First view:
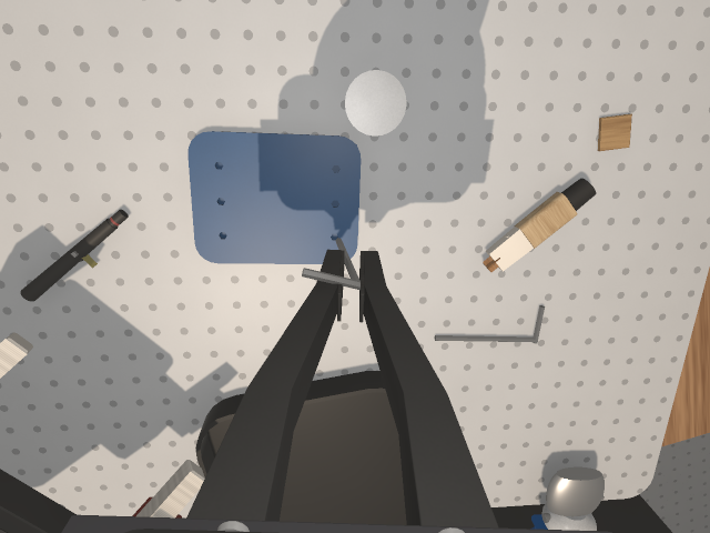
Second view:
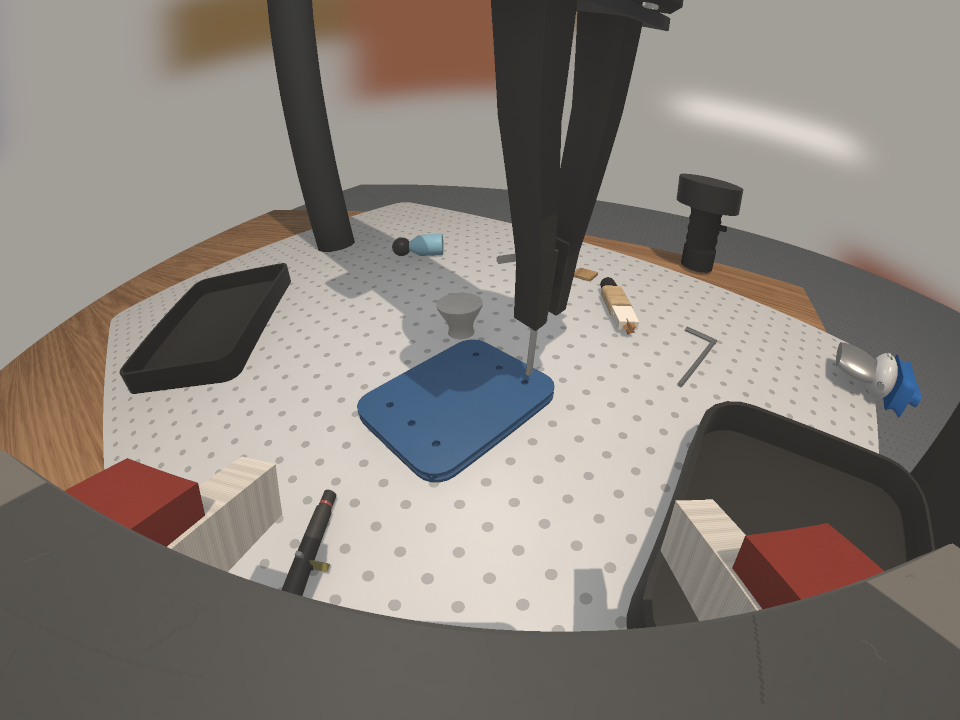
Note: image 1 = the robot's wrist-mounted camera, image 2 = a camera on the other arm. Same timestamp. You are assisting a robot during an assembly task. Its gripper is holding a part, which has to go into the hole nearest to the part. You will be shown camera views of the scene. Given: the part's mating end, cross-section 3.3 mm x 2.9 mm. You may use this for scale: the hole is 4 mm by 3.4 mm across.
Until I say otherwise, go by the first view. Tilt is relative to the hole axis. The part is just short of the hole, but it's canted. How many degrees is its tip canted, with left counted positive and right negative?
+4°
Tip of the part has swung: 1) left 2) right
1
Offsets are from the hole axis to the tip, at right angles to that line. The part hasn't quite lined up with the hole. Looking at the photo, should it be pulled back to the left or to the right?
It should be pulled back to the left.
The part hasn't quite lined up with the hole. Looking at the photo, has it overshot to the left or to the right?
It has overshot to the right.
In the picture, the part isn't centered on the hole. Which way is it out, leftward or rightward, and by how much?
Rightward, 1.8 mm
